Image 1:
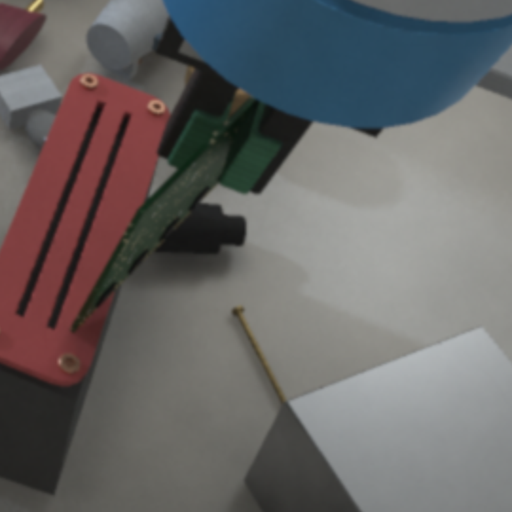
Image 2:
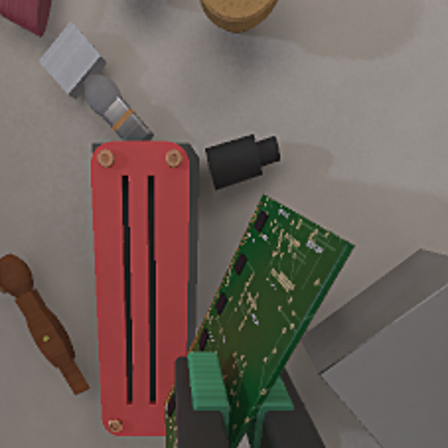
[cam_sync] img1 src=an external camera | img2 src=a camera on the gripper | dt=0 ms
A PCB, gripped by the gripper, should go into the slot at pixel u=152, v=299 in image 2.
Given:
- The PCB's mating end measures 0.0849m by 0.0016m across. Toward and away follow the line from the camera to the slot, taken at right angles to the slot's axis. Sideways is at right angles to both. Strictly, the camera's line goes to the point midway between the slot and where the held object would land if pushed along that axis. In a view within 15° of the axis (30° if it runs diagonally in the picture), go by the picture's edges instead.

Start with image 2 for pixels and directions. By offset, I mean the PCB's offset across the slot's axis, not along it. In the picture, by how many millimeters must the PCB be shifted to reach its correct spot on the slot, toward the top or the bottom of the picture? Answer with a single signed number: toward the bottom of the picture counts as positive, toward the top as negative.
-3 mm

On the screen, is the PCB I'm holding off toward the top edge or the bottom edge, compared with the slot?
bottom

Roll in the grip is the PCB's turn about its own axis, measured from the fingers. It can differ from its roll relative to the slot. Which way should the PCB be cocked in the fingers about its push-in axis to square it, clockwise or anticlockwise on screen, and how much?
anticlockwise, 21.7°

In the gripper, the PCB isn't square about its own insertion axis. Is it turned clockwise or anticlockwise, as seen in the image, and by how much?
clockwise, 21.7°

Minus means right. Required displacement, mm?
21 mm

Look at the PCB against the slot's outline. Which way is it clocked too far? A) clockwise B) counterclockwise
A

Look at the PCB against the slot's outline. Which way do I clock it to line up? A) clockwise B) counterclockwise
B

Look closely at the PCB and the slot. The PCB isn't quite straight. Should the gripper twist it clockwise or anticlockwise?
anticlockwise

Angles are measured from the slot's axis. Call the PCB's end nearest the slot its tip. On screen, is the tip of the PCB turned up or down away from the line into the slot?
up

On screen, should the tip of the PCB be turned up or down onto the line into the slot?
down
